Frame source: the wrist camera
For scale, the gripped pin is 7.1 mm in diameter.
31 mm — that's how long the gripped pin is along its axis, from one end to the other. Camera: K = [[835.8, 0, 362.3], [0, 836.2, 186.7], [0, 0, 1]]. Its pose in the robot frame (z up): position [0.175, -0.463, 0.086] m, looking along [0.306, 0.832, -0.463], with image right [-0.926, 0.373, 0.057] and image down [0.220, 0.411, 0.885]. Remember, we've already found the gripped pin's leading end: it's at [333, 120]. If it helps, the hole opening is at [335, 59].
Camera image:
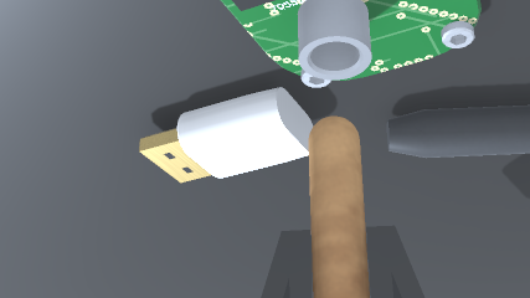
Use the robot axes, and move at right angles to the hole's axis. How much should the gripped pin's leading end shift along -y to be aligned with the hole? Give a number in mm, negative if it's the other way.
-2.9

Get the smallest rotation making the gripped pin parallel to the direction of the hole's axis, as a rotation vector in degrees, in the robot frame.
[0, 0, 0]

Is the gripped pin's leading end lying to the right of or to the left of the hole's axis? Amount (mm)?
left, 0.8 mm

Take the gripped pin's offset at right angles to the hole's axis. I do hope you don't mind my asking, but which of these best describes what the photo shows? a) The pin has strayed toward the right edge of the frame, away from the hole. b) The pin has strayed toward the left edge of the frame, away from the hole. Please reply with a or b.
b

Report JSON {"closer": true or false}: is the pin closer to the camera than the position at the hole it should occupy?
{"closer": true}

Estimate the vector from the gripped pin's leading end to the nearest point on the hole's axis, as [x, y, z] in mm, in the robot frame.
[0.4, 2.9, 0.0]
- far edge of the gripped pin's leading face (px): [333, 126]
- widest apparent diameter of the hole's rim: 49 px
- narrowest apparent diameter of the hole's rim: 30 px
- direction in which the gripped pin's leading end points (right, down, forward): [-0.06, -0.88, 0.46]
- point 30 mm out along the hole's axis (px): [344, 242]

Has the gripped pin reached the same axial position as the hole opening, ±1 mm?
no
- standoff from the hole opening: 12.6 mm
